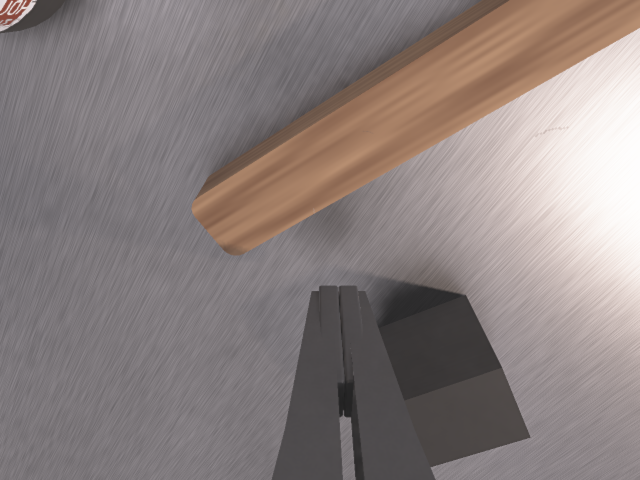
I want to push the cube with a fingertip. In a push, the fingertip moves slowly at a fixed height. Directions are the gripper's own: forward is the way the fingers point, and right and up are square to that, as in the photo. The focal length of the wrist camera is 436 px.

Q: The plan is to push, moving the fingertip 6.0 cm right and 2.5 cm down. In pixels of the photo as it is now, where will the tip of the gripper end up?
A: [496, 356]

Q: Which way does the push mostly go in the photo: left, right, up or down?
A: right

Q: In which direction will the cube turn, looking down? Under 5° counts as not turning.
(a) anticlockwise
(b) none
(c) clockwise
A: c
